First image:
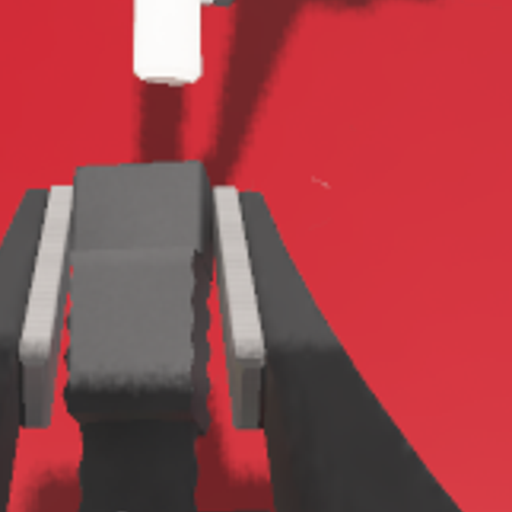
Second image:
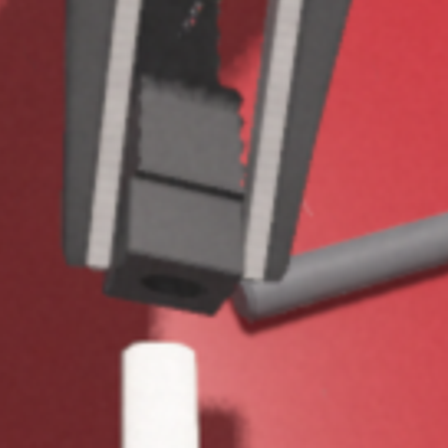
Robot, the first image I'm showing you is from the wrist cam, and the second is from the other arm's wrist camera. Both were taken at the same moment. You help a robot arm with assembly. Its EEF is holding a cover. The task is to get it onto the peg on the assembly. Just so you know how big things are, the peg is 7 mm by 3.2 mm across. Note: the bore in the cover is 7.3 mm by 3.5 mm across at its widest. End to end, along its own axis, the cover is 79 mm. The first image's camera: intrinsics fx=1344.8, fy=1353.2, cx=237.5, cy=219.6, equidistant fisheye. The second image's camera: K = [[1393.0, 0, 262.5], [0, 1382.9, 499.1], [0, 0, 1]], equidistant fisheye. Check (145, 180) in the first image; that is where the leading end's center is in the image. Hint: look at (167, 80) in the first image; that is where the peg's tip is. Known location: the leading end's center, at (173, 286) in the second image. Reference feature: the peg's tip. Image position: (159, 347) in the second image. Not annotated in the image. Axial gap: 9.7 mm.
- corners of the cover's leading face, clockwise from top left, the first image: (73, 165), (202, 158), (214, 194), (92, 200)
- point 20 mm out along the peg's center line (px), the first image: (165, 266)
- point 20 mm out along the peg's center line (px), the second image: (158, 189)
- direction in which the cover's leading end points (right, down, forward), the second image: [0.03, 0.90, -0.43]
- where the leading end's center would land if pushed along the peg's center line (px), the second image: (174, 364)
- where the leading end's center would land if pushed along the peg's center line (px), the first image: (146, 94)
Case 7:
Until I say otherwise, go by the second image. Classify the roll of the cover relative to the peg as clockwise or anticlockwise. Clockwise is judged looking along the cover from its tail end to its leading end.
anticlockwise
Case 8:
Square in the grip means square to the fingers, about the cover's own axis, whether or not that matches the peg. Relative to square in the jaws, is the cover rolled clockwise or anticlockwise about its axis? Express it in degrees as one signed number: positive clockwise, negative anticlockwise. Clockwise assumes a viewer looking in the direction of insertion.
-11
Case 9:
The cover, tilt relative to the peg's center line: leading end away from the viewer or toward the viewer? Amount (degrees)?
0°
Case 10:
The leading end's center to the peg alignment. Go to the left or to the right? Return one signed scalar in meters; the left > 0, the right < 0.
+0.0015
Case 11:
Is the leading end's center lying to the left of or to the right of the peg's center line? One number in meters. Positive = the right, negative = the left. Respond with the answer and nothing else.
+0.0015
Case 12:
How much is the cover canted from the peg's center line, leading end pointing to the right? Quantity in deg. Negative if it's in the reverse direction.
-1
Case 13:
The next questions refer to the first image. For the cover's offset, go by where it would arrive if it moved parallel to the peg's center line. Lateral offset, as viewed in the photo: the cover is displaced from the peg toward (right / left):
Left
